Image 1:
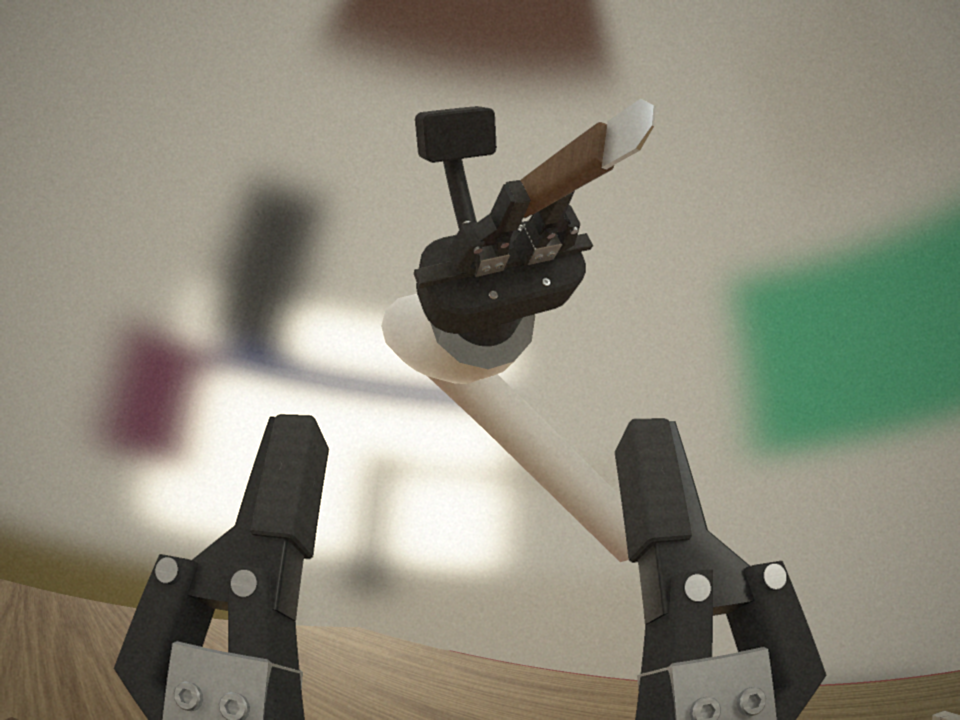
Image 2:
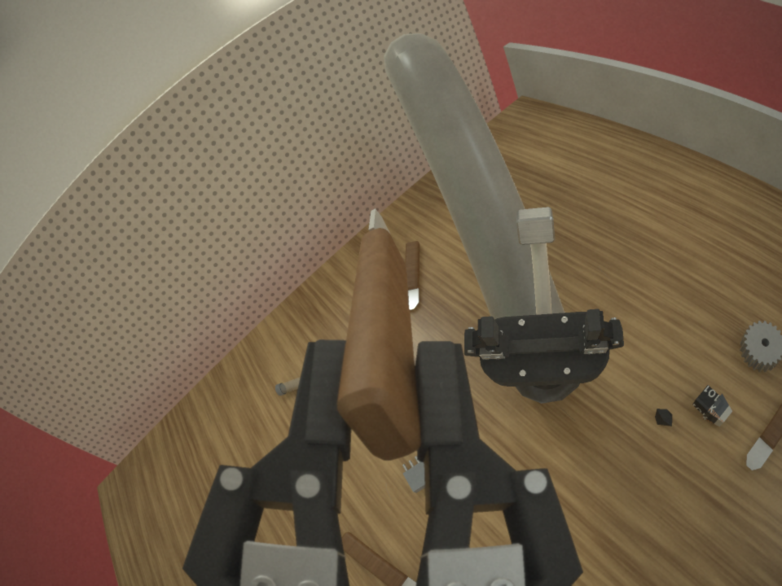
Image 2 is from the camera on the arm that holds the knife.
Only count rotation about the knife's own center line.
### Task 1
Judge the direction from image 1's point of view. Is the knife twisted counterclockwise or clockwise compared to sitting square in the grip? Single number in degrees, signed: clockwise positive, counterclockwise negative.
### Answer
+26.4
